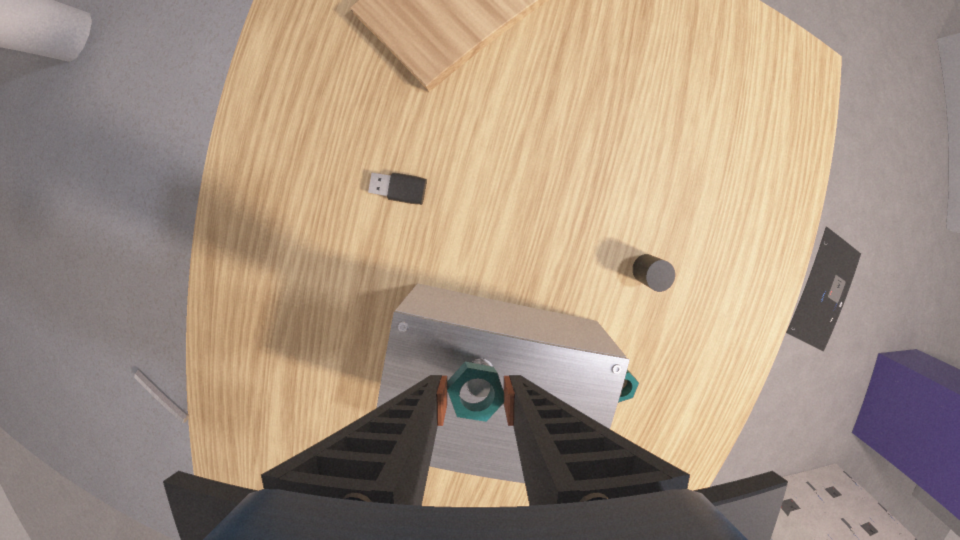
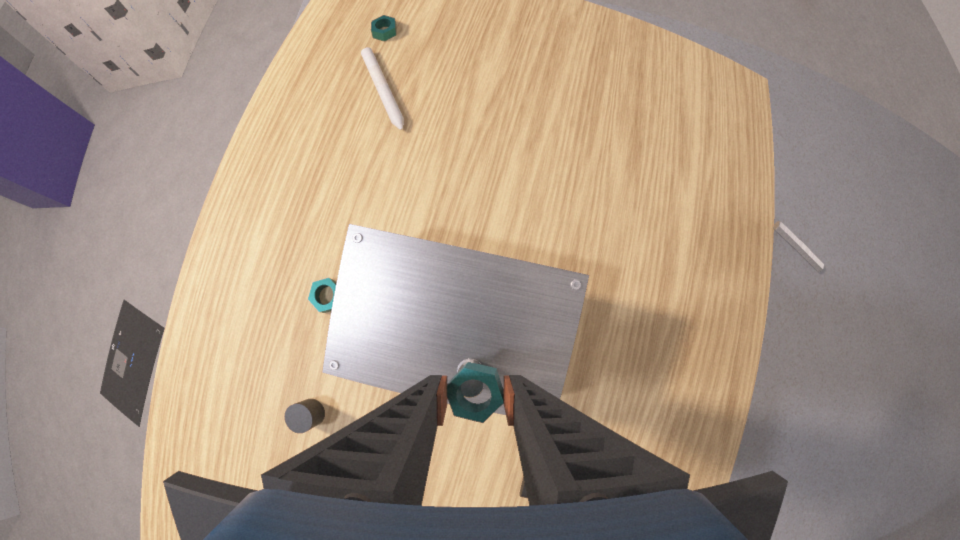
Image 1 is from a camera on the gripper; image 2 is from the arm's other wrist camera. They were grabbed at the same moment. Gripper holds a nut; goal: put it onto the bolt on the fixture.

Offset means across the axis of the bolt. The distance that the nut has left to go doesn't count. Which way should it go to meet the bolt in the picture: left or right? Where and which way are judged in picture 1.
Right
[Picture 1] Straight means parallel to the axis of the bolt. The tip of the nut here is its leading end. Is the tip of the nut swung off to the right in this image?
No.
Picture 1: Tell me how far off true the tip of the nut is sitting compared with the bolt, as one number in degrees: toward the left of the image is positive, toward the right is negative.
7°
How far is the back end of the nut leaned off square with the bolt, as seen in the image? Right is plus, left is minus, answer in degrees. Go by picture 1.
7°
